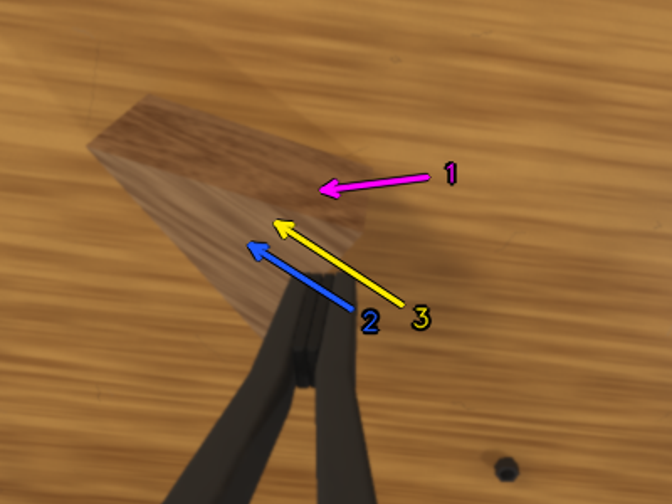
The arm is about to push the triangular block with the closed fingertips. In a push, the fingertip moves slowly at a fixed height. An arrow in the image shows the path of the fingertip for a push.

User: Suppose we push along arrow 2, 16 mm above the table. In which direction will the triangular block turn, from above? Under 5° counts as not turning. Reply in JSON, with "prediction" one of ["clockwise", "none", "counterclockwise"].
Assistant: {"prediction": "clockwise"}
